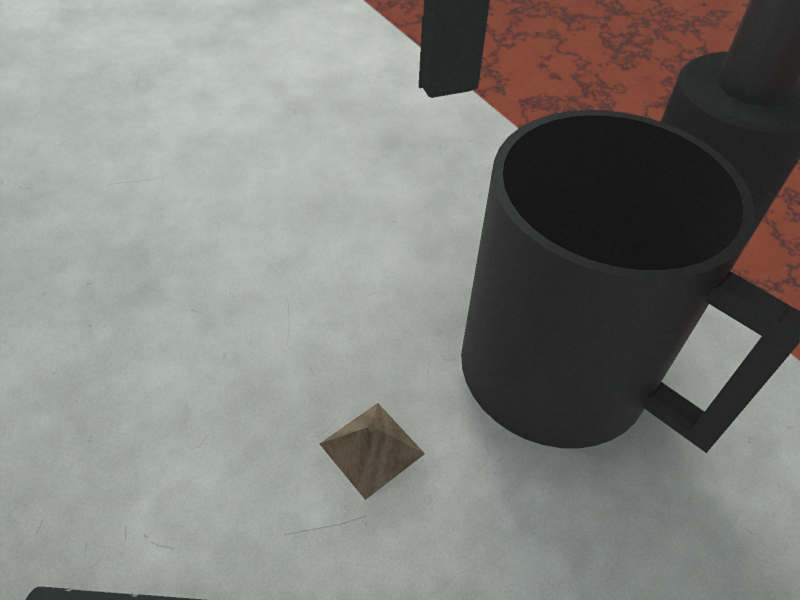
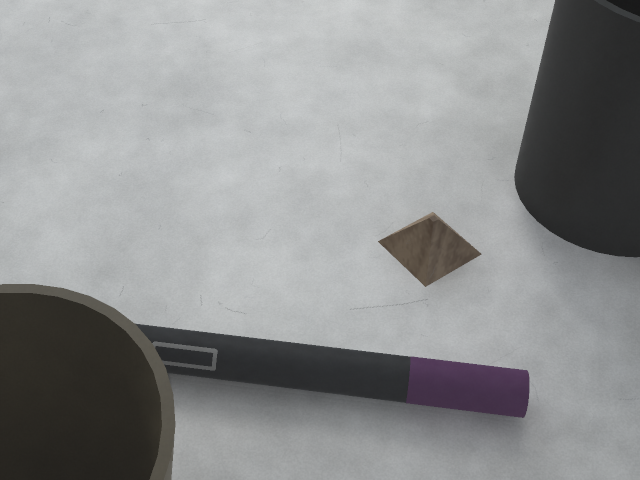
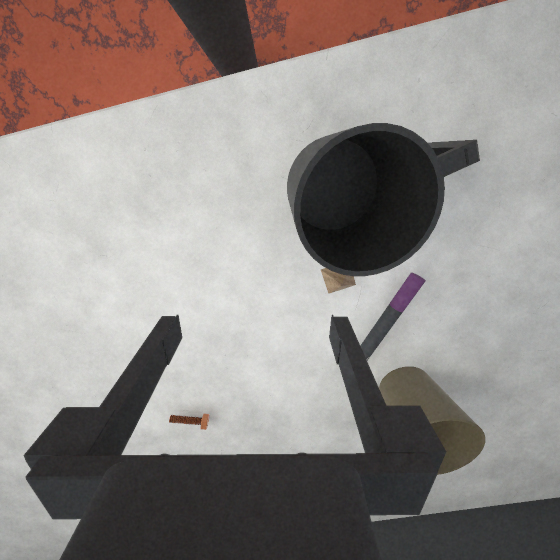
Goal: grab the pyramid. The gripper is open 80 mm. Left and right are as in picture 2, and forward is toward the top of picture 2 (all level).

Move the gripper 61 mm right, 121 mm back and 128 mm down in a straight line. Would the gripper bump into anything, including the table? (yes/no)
yes
